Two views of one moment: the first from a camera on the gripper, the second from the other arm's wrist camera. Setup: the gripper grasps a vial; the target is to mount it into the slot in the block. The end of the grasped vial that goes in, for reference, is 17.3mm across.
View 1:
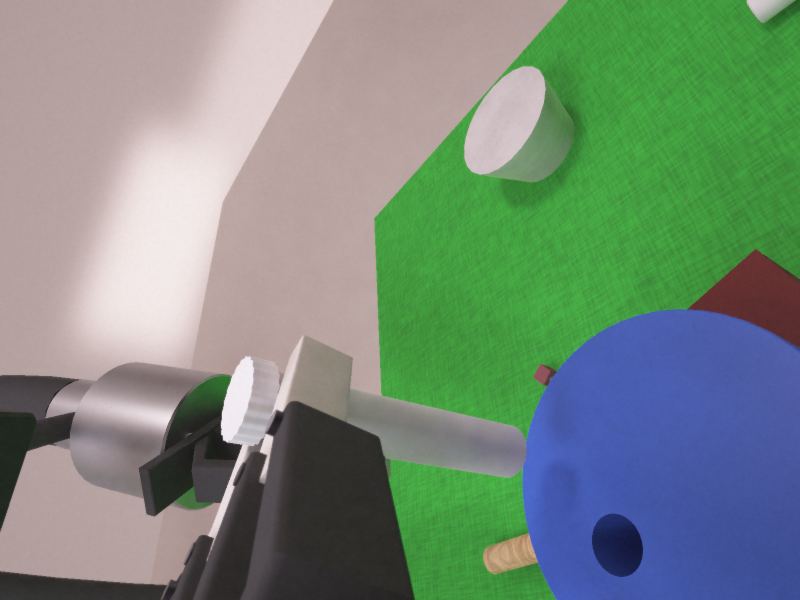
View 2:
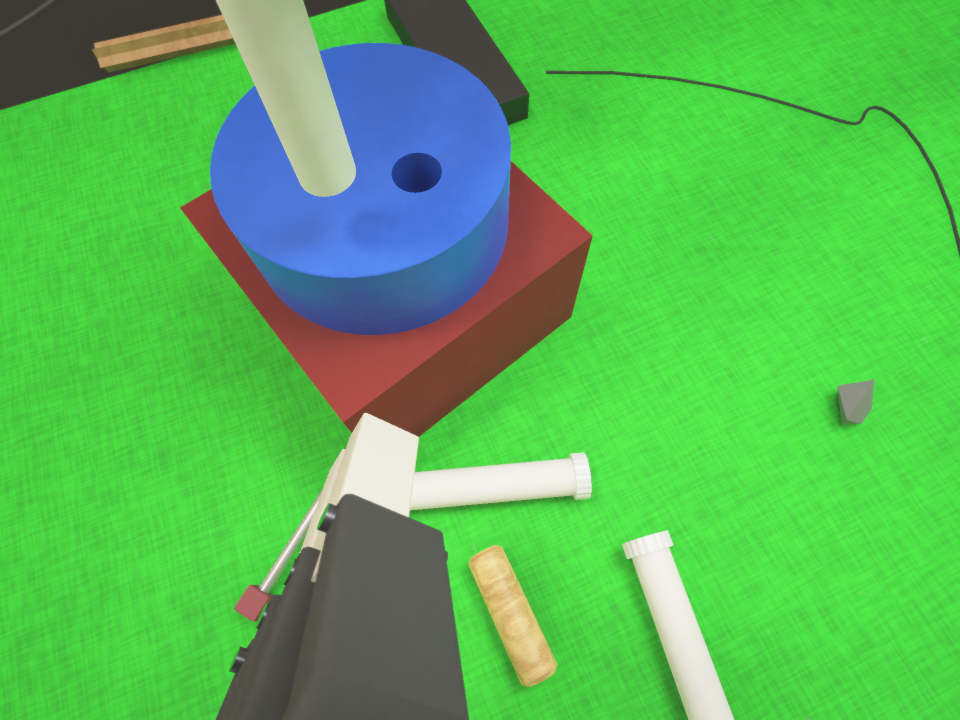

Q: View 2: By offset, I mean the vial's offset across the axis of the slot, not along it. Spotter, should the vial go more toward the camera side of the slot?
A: No
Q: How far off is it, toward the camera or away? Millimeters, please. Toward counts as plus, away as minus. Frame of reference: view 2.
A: +16.9 mm
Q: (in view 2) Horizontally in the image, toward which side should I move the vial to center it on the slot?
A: The right.
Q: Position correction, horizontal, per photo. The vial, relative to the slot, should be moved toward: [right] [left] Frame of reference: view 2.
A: Right
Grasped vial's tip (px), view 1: x=509, y=451
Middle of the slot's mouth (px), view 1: x=616, y=544
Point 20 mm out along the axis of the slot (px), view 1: x=574, y=540
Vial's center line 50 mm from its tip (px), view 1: x=387, y=427
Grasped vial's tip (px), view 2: x=328, y=175
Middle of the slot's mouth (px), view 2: x=416, y=172
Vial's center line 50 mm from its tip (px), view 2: x=269, y=24
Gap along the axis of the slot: 26.8 mm
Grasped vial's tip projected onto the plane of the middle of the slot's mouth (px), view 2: x=348, y=228
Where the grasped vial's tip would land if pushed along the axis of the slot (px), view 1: x=562, y=461
